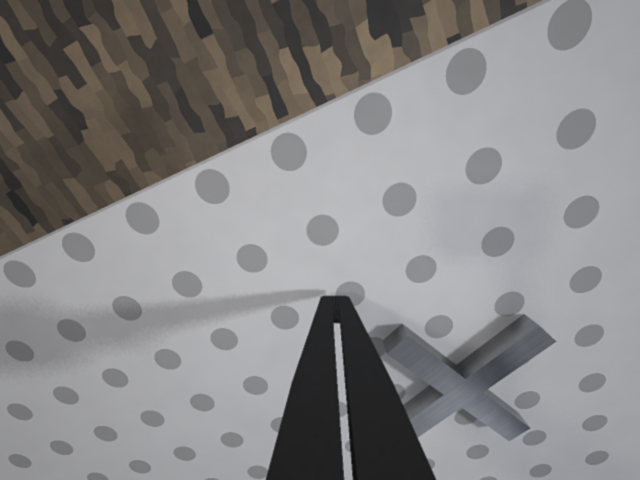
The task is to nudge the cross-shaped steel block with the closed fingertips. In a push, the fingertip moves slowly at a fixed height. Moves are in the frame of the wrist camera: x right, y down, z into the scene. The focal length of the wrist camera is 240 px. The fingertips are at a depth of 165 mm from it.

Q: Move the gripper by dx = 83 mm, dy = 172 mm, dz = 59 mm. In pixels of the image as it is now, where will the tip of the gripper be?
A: (419, 466)

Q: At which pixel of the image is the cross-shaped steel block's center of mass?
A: (458, 385)

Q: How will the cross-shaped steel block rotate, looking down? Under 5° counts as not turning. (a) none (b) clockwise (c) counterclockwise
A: c
